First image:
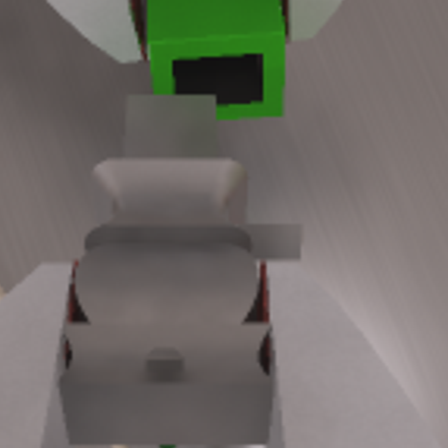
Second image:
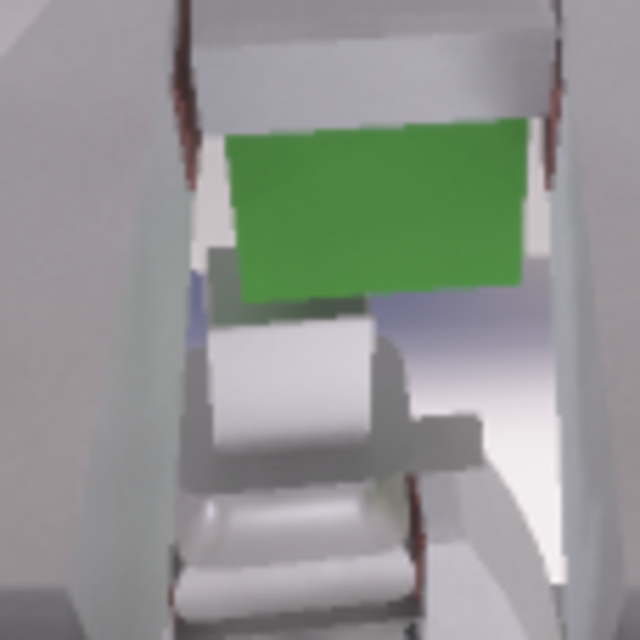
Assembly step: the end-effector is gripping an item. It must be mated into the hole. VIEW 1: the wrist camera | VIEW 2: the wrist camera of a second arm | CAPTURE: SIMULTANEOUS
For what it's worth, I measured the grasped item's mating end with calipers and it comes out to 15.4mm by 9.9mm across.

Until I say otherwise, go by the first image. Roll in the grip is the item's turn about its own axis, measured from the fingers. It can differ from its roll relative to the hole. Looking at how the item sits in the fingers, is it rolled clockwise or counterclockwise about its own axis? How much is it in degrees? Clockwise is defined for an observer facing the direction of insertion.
0°
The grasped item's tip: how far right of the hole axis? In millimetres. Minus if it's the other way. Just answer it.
-8.8
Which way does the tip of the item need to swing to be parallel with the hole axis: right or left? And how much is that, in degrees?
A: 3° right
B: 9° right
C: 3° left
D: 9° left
C
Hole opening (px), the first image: (218, 81)
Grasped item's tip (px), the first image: (172, 116)
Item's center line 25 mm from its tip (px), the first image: (170, 217)
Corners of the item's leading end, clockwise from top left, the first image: (129, 94), (213, 94), (213, 136), (132, 136)
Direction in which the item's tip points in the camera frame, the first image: [0.00, -0.75, 0.66]
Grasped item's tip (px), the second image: (286, 281)
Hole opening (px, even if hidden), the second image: (377, 213)
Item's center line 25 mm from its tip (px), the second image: (289, 432)
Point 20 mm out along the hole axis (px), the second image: (381, 345)
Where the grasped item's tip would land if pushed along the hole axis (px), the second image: (281, 220)
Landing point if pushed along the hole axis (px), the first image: (170, 84)
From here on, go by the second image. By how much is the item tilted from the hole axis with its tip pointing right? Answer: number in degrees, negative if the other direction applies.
3
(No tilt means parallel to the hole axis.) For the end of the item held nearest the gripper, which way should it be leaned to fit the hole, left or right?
right
